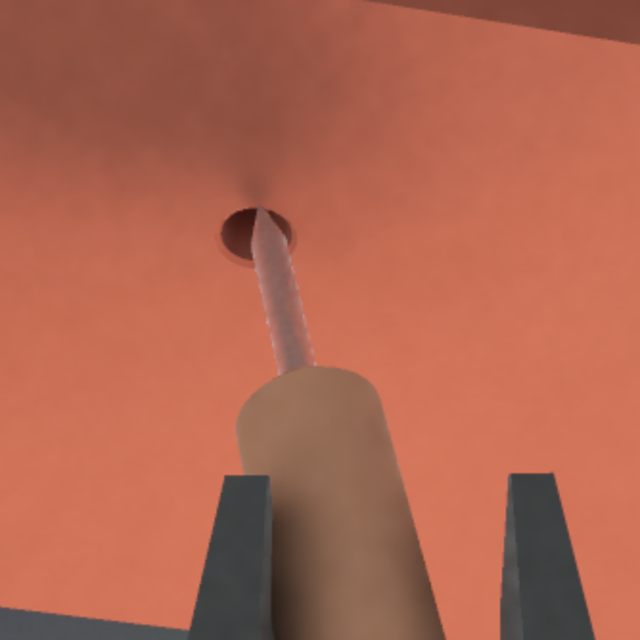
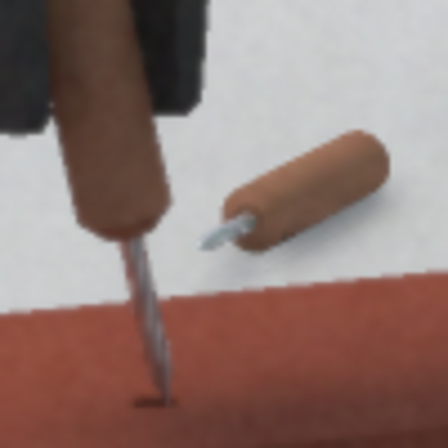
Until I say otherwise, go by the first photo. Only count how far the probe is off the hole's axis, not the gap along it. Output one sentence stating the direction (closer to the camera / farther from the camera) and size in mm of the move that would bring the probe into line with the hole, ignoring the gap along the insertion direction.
Move it 2.9 mm farther from the camera.

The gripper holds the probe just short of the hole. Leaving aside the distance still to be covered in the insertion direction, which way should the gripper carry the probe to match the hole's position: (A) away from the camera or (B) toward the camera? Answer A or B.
A

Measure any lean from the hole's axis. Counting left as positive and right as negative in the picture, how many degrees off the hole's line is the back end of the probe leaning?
-12°

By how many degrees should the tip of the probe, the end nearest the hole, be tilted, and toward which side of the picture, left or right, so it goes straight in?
12° to the right

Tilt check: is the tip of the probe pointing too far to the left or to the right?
left
